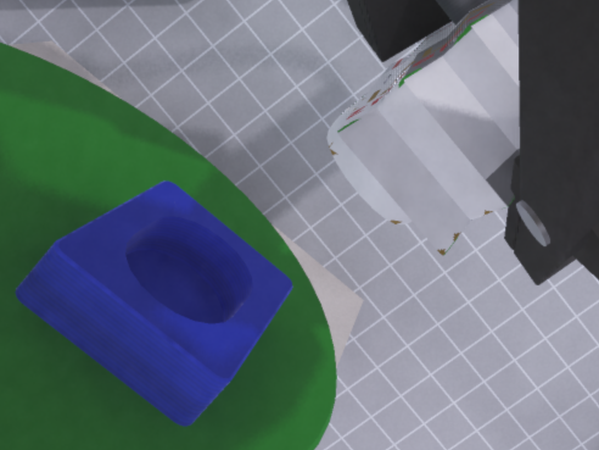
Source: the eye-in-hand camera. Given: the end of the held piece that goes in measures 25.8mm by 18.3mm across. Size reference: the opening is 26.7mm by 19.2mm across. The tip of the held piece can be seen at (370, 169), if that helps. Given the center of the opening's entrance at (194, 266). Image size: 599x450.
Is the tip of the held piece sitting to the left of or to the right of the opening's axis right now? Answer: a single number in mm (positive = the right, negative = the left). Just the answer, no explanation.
10.5

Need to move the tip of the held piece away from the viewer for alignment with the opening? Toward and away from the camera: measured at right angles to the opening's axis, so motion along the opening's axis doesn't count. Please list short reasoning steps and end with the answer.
Leading end at (370, 169), opening at (194, 266)
Gap along the axis ≈ 30.4 mm
Pushed straight in, it lands at (244, 311)
Its miss has a component of 3.9 px toward the viewer
Scale that way ≈ 3.31 px/mm
Offset = 3.9 / 3.31 = 1.2 mm
Answer: yes

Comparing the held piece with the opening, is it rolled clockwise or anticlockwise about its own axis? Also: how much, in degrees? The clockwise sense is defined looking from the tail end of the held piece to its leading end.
anticlockwise, 3 deg

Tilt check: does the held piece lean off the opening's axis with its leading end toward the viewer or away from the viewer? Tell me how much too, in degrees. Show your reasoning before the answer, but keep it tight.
If it were straight, the held piece would be seen about 75° from end-on
It's seen about 74° from end-on
Its tail end leans 75 - 74 = 1° toward the viewer, so its leading end points away from the viewer
Answer: away, 1 deg

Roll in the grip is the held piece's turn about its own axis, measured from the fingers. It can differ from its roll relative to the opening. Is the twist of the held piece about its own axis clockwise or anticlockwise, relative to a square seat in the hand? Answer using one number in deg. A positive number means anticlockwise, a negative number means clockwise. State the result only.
27

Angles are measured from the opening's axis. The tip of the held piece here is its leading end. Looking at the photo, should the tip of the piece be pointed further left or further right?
It should be pointed further right.

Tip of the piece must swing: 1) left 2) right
2
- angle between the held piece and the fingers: 71 deg
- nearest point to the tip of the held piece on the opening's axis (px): (318, 123)
